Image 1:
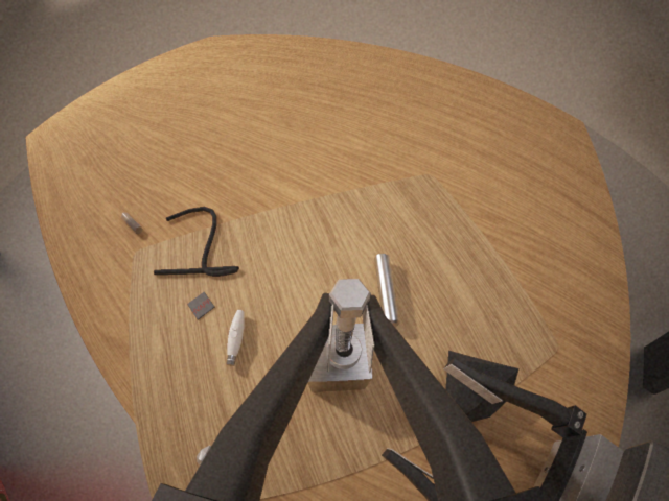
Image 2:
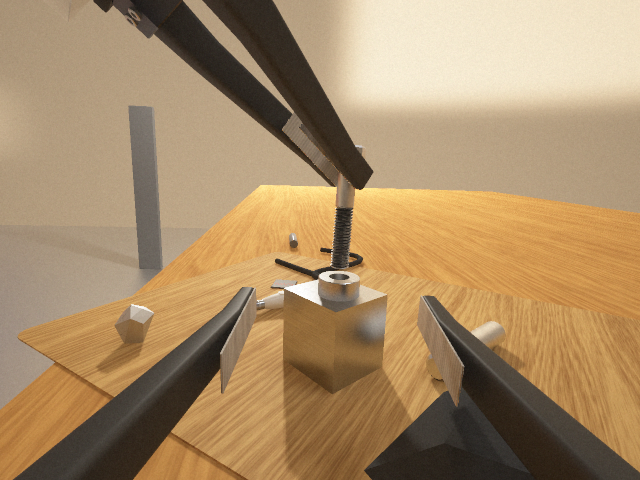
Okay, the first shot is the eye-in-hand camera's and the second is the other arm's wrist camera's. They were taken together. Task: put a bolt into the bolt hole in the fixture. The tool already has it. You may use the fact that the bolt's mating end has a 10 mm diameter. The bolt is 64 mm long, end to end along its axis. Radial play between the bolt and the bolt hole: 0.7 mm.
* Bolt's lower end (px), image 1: (342, 344)
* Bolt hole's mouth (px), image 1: (344, 348)
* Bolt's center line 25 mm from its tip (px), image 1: (344, 329)
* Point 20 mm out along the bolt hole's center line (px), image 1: (345, 338)
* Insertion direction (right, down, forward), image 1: [-0.01, 0.61, 0.80]
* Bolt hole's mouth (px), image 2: (339, 276)
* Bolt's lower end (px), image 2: (339, 266)
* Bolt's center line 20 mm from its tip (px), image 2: (342, 230)
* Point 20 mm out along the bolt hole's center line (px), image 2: (341, 240)
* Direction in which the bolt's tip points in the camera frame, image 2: [-0.07, 0.98, 0.20]
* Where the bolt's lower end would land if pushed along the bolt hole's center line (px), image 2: (339, 275)
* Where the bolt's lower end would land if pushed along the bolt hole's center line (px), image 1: (342, 347)
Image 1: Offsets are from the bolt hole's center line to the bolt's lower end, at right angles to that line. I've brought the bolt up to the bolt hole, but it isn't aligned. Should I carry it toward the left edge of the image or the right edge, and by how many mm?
The right edge, 1.5 mm
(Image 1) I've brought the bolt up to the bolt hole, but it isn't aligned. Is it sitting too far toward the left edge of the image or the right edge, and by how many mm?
The left edge, 1.5 mm
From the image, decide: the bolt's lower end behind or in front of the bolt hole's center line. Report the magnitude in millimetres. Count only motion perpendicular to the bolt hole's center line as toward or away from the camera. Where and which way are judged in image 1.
0.9 mm behind
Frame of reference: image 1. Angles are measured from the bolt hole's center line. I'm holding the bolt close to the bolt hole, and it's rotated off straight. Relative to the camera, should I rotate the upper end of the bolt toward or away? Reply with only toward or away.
toward
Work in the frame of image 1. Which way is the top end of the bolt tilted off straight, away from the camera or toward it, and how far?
Away from the camera, 2 degrees
